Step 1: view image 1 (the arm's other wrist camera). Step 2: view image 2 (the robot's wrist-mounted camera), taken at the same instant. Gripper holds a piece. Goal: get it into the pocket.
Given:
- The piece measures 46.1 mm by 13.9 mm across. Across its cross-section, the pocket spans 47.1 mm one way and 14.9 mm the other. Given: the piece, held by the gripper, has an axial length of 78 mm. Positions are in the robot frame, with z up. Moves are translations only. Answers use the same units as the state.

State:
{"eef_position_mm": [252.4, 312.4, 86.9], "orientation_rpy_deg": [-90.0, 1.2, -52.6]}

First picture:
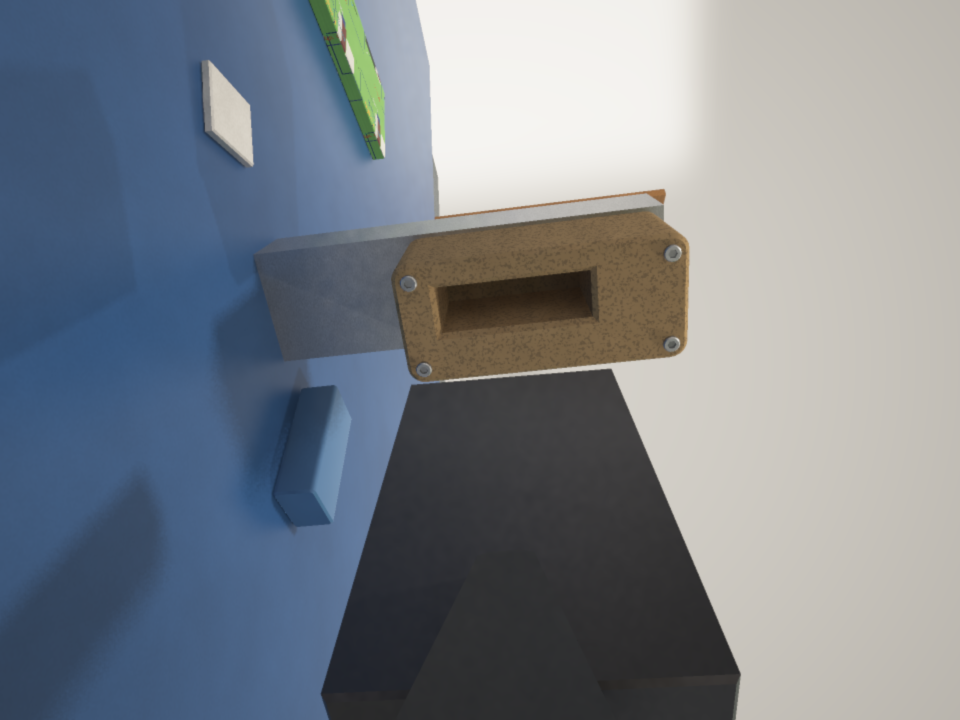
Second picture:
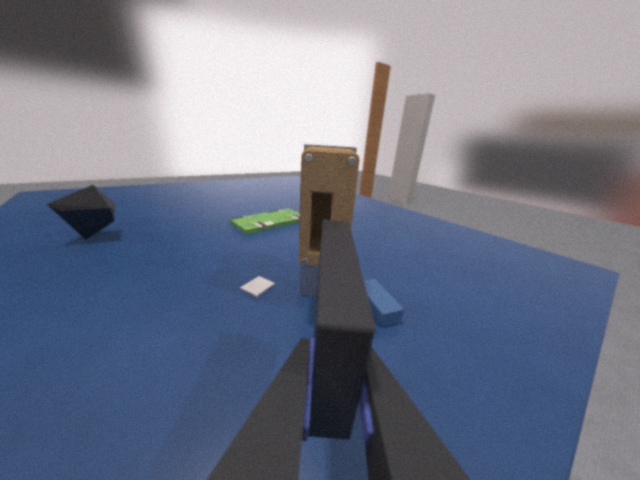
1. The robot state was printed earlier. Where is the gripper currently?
[252.4, 312.4, 86.9]
